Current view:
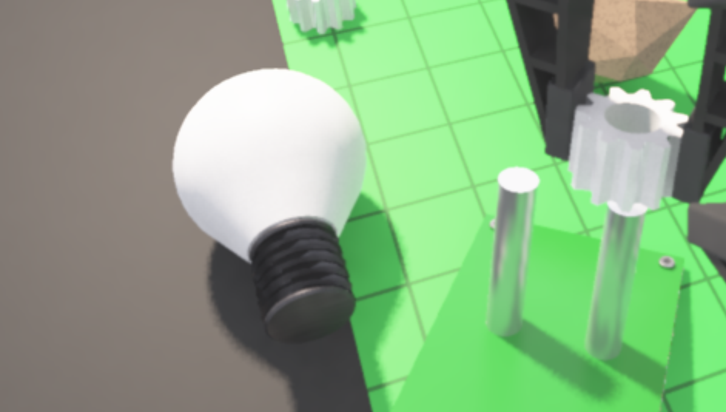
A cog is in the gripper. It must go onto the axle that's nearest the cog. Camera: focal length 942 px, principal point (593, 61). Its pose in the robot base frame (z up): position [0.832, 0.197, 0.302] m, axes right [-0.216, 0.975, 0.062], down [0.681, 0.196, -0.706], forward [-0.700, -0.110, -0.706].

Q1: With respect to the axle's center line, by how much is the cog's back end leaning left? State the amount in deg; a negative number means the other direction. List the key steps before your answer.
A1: Leading end at (622, 177)
10 mm back along its center line: (628, 144)
If it were straight, that would be at (628, 144)
The difference has a component of 0.0 px right
At about 4.11 px/mm, that's 0.0 / 4.11 = 0.0 mm
Its back end leans asin(0.0 / 10) = 0° that way
Final answer: 0
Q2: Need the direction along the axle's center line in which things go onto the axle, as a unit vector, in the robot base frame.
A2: [0.28, 0.00, -0.96]
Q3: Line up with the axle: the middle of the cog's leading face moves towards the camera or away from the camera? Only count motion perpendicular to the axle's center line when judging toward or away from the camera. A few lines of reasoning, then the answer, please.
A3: Leading end at (622, 177), axle at (627, 203)
Gap along the axis ≈ 14.5 mm
Pushed straight on, it lands at (615, 223)
Its miss has a component of 22.3 px towards the camera
Scale that way ≈ 2.36 px/mm
Offset = 22.3 / 2.36 = 9.4 mm
Final answer: away
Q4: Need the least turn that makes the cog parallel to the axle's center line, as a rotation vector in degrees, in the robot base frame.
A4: [0, 0, 0]
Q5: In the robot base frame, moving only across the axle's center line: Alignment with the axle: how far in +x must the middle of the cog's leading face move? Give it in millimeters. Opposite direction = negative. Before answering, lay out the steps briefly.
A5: Move right ≈ 2.3 mm, along [-0.06, 1.00, -0.02]
Move away from the camera ≈ 9.4 mm, along [-0.96, -0.06, -0.28]
x: 2.3 × -0.06 + 9.4 × -0.96 = -9.2 mm
Final answer: -9.2
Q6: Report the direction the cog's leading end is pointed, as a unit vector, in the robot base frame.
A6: [0.28, 0.00, -0.96]
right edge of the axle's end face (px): (647, 206)
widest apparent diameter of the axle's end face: 41 px
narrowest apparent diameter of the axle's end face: 24 px
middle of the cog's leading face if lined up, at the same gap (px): (635, 158)
